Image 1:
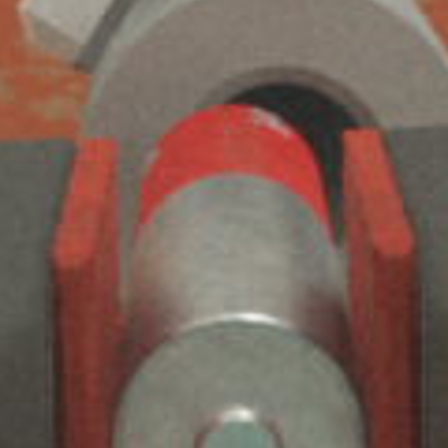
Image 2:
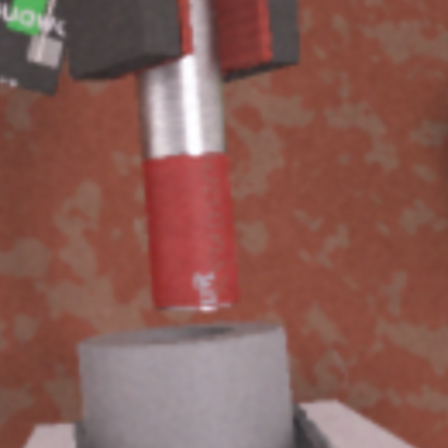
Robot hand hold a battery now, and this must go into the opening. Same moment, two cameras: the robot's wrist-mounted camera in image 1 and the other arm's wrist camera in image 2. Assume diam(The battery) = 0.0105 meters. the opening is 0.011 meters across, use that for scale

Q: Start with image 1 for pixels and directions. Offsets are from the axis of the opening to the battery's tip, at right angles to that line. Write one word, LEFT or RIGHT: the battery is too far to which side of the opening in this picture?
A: LEFT

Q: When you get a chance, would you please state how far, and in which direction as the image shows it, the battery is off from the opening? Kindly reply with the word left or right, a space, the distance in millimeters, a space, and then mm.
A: left 3.1 mm

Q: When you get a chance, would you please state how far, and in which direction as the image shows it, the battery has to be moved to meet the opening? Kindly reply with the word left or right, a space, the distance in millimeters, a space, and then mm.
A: right 3.1 mm
